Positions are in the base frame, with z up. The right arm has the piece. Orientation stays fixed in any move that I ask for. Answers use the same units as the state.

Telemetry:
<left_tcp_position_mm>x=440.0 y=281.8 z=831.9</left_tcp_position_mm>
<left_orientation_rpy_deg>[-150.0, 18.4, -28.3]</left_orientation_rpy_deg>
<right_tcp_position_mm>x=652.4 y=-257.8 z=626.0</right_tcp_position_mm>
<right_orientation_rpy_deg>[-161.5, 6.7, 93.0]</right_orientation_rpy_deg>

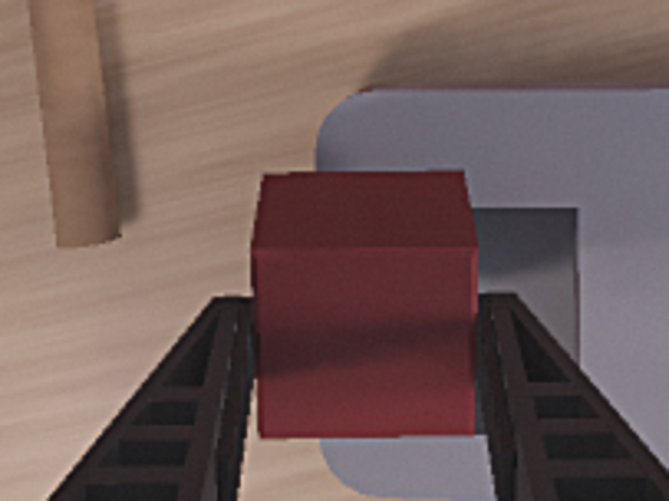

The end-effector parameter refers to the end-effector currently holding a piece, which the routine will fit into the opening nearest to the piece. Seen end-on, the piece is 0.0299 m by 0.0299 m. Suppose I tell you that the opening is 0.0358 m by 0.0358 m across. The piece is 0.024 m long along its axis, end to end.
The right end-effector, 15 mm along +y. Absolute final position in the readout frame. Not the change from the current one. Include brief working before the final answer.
Now at x=652.4 y=-257.8 z=626.0
Move by x=0.0 y=15.0 z=0.0
x: 652.4 + 0.0 = 652.4
y: -257.8 + 15.0 = -242.8
z: 626.0 + 0.0 = 626.0
Final answer: x=652.4 y=-242.8 z=626.0
